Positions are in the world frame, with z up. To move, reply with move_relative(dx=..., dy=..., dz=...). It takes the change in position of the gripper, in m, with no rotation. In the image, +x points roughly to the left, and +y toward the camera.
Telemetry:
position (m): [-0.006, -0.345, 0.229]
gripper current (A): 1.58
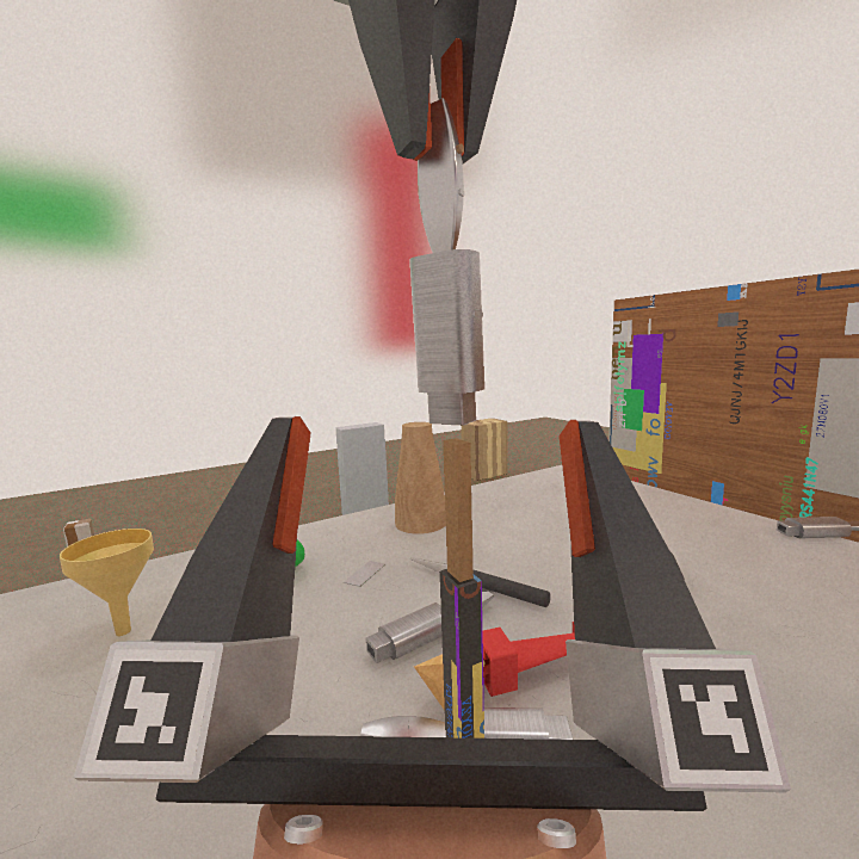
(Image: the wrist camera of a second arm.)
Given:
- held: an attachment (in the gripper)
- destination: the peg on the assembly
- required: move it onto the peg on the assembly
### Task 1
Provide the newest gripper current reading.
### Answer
1.58 A
